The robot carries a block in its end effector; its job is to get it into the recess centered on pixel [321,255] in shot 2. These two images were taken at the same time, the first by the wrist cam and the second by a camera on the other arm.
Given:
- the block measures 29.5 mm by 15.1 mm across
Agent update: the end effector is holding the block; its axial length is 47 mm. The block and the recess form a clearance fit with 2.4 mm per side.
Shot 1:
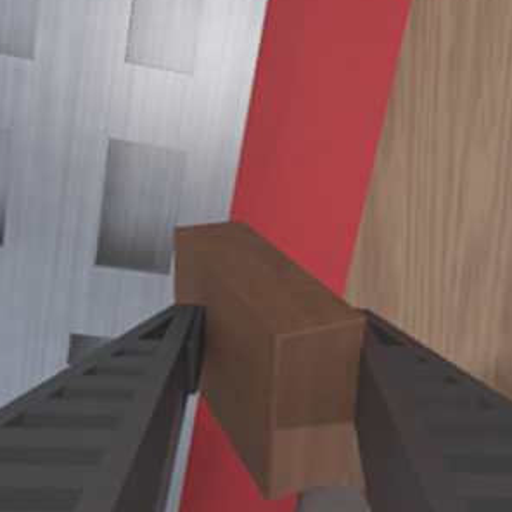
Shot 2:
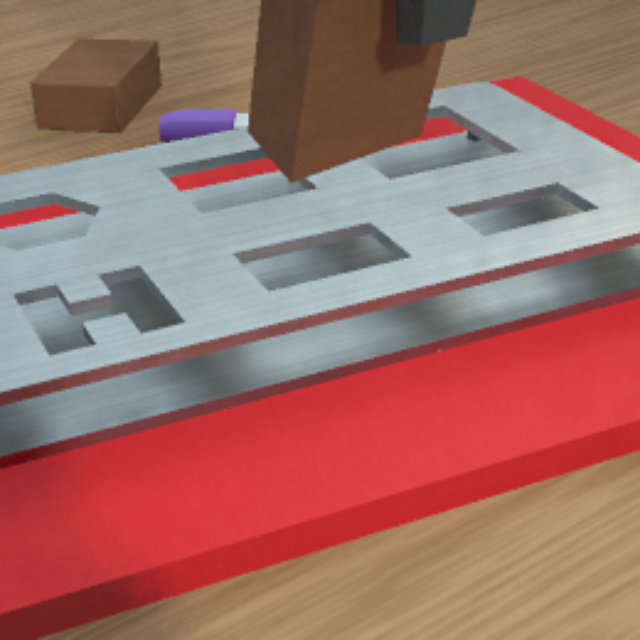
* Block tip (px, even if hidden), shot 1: [207, 286]
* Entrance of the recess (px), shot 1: [140, 209]
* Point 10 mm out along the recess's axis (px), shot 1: [136, 219]
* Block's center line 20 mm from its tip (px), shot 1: [244, 329]
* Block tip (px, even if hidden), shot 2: [334, 135]
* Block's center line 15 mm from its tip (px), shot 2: [348, 63]
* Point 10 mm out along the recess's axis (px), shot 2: [321, 210]
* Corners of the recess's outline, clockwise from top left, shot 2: [231, 253], [370, 222], [413, 256], [268, 291]
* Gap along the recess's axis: 32.5 mm
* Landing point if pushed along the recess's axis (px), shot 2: [333, 295]
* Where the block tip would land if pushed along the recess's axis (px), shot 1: [205, 240]

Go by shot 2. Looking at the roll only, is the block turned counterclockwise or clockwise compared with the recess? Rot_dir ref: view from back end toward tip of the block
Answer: Counterclockwise

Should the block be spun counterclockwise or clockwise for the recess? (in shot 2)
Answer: Clockwise

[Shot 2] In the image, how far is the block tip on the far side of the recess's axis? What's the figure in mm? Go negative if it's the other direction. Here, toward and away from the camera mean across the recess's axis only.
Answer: -18.7

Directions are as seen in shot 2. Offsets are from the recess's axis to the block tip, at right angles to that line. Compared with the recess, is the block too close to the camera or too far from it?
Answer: Too close

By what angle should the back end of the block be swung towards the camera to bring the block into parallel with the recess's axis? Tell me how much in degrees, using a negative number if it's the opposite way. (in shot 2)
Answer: -18

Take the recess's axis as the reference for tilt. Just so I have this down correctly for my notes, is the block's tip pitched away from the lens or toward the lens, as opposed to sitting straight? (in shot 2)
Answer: Away

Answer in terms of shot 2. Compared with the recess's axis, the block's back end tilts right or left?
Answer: Right

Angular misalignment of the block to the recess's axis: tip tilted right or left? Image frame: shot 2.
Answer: Left

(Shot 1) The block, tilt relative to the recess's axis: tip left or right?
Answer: Left

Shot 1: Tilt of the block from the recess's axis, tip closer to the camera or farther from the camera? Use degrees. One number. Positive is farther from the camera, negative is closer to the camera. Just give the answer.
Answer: -1
